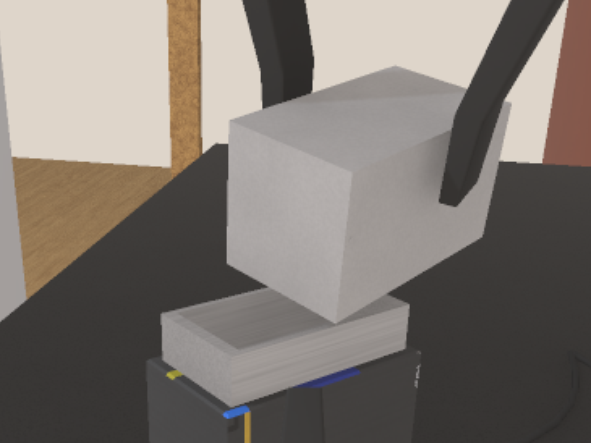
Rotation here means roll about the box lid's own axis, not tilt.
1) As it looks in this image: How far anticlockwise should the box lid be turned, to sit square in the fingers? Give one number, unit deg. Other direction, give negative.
15
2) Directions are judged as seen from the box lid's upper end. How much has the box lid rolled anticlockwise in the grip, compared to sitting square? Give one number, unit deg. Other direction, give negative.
-15
